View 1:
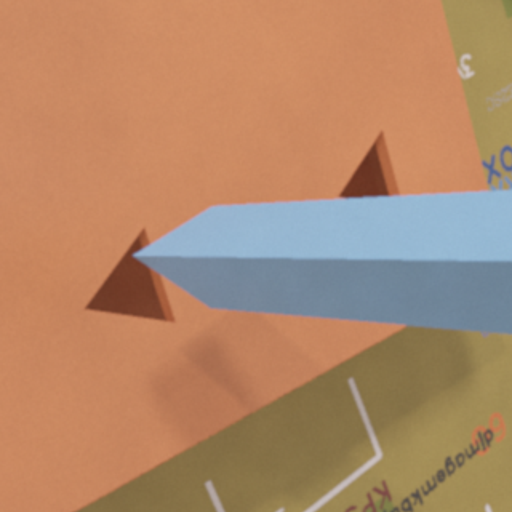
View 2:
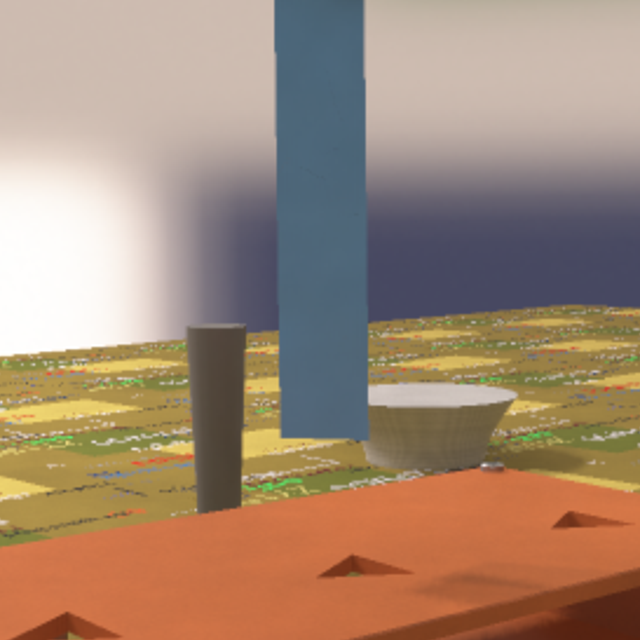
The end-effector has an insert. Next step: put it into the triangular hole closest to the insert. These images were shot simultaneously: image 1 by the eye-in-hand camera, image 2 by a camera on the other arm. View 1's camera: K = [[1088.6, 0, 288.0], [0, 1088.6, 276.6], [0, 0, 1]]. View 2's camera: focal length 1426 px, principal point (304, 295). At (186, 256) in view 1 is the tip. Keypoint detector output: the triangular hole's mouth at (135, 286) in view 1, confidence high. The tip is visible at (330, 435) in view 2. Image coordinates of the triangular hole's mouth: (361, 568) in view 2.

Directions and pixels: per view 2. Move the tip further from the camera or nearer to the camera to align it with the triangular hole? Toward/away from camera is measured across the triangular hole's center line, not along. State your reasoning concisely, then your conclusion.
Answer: View 2: tip at (330, 435), triangular hole at (361, 568)
View 1: tip at (186, 256), triangular hole at (135, 286)
Let g be the gap along the axis, d the offset away from view 2's camera, and s the offset to the right in view 2
s ≈ -5.6 mm
In view 2 it looks 24.9 mm out along the axis: 0.97 g + 0.25 d = 24.9
In view 1 it looks -5.3 mm across the axis (down is positive): -0.97 d + 0.25 s = -5.3
Solving: g = 24.6 mm, d = 4.0 mm
=> nearer

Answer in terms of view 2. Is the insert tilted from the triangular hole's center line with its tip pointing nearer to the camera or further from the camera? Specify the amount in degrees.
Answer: 0°

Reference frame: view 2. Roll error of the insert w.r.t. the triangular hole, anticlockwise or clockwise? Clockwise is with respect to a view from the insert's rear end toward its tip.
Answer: clockwise
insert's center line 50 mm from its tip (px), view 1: (391, 259)
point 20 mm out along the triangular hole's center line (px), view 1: (192, 289)
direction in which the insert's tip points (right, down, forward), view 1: [-0.60, -0.02, 0.80]
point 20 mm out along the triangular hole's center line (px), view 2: (360, 462)
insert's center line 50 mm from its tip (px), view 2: (327, 171)
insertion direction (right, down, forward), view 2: [0.01, 1.00, 0.06]
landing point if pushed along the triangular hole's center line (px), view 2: (331, 563)
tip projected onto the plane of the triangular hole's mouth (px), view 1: (115, 255)

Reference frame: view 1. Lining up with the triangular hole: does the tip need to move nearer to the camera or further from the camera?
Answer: further
